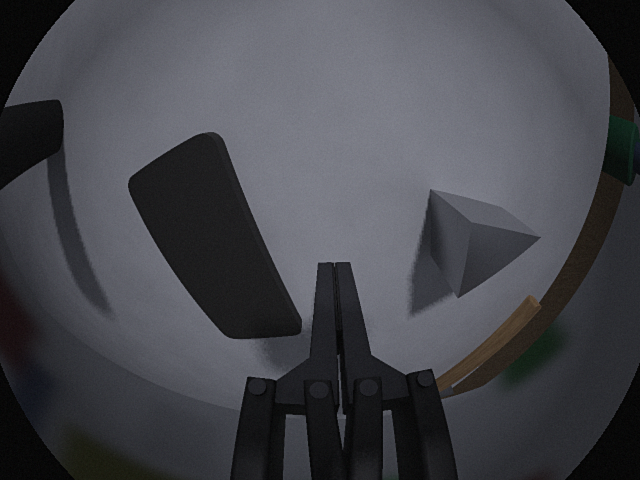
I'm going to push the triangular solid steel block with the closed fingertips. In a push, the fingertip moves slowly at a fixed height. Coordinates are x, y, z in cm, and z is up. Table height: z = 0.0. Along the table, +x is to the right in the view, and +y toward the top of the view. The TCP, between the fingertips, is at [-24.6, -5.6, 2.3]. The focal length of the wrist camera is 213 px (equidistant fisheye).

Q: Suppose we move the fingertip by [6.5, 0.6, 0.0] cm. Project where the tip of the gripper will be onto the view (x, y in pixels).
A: [462, 263]

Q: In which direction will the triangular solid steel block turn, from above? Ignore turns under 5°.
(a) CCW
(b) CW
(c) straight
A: a
